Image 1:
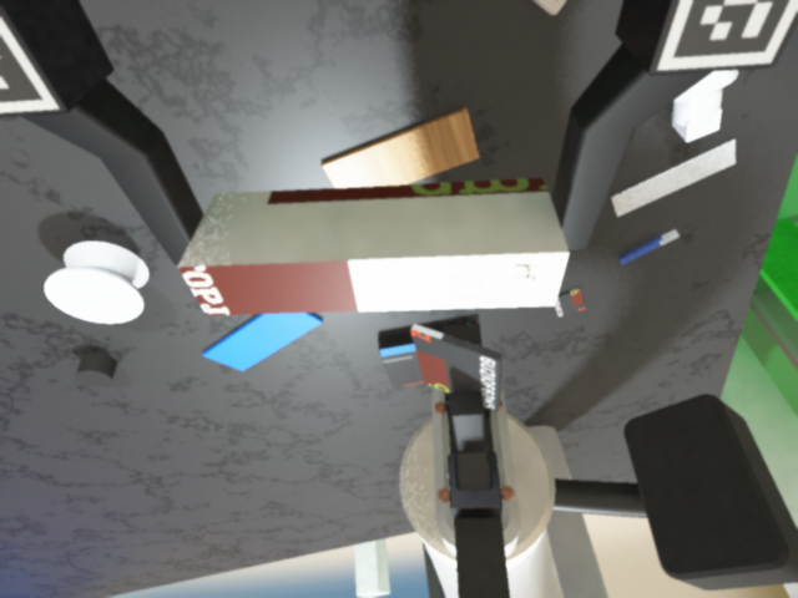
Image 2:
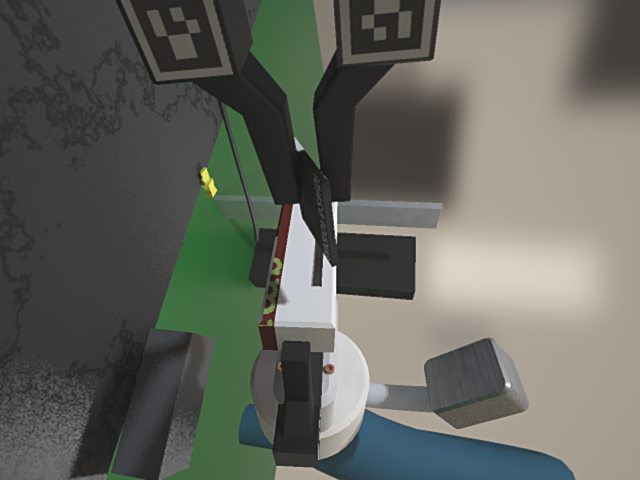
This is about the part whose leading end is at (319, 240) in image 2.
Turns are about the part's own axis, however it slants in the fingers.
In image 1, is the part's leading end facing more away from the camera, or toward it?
Toward
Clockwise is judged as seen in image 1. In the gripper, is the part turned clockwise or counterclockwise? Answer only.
Clockwise
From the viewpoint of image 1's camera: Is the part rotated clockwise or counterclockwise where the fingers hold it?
Clockwise
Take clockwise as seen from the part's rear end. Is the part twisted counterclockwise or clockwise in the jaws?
Counterclockwise
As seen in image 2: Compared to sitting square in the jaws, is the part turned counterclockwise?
Yes
